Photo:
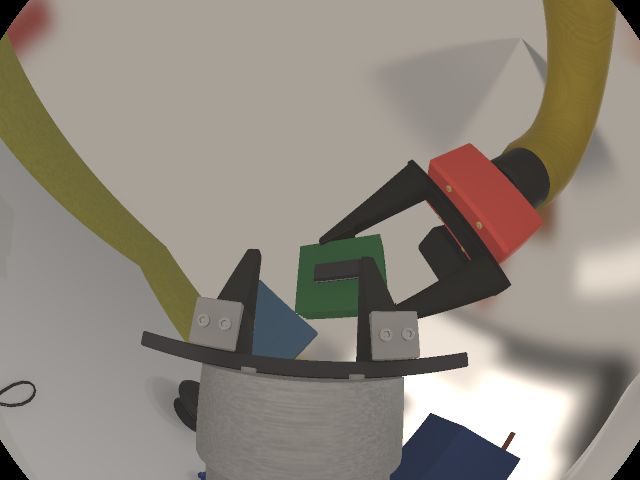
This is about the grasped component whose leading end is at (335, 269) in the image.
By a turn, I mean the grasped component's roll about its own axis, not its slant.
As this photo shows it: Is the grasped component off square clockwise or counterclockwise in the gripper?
clockwise
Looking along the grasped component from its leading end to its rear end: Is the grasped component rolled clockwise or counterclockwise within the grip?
clockwise
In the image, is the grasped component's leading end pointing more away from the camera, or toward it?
toward
